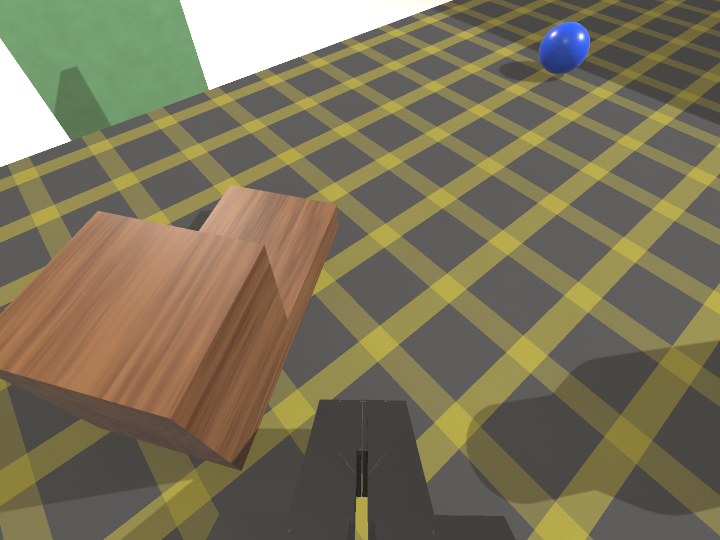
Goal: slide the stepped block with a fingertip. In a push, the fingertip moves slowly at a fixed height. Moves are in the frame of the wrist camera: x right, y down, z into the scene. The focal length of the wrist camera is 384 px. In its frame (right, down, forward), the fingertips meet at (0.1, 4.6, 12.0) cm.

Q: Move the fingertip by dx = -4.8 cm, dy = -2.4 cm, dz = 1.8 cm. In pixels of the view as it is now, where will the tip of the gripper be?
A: (227, 332)

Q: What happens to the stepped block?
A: It slides along with almost no turn.

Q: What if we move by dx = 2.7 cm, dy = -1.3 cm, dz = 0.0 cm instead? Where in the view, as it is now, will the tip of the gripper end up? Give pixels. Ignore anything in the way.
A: (448, 376)
